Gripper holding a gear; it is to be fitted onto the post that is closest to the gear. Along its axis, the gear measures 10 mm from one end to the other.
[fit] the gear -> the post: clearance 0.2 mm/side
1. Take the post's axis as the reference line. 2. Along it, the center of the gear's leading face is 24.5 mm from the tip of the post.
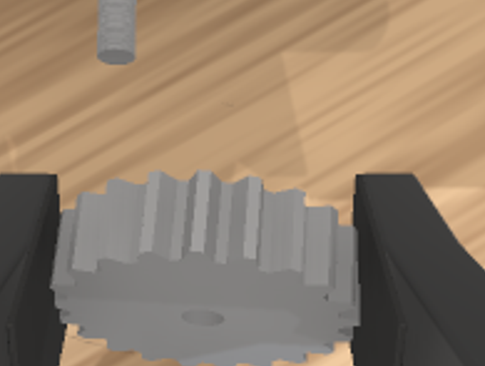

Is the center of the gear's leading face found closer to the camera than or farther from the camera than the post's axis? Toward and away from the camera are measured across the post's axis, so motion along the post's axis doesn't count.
farther

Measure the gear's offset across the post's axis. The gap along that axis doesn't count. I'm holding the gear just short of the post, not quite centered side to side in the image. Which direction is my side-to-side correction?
Leftward.

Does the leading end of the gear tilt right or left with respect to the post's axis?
right

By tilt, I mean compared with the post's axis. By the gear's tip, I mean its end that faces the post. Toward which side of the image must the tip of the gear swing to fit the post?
Left

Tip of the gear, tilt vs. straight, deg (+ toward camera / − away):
-11°

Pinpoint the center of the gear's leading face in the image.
(209,244)

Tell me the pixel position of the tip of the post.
(116,57)

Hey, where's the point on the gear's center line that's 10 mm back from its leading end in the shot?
(202,317)

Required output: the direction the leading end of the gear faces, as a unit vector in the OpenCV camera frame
[0.08, -0.91, 0.40]

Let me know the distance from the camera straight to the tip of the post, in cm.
14.4 cm

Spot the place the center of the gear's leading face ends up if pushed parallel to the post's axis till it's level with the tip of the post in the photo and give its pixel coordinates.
(209,66)

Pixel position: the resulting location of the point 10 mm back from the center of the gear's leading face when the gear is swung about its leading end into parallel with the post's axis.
(209,321)
